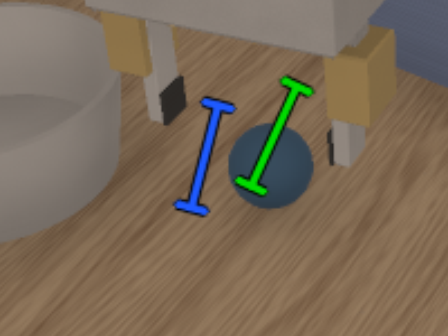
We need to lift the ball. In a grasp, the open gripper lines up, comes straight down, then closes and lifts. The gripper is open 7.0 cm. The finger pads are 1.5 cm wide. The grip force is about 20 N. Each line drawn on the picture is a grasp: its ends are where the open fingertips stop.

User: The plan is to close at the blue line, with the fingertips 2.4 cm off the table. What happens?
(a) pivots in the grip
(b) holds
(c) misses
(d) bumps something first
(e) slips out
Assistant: c
